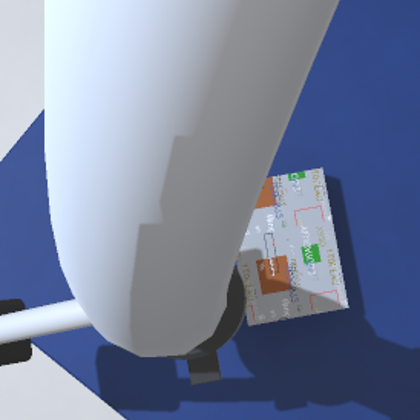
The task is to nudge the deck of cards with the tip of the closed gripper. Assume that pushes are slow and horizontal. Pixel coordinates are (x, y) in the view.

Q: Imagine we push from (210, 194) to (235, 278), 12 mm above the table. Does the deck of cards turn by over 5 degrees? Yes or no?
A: No
